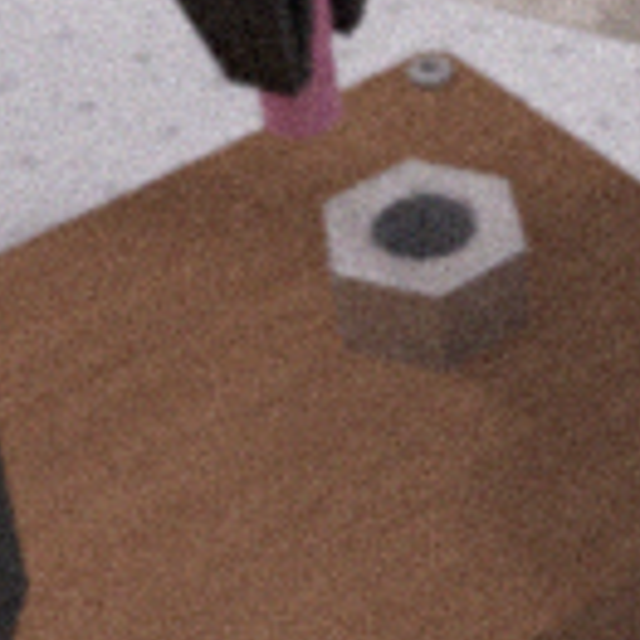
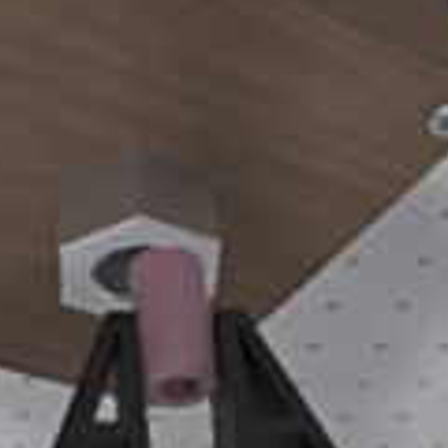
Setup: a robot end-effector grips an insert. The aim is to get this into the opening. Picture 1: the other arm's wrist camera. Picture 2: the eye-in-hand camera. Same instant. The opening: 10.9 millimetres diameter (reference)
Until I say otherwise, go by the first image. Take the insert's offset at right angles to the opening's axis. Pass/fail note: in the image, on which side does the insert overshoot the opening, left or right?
Left
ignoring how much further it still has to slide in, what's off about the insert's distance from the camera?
it's too far
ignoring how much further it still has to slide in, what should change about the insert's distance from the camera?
make it closer
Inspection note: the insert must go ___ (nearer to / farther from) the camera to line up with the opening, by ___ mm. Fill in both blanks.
Nearer to, 7.8 mm
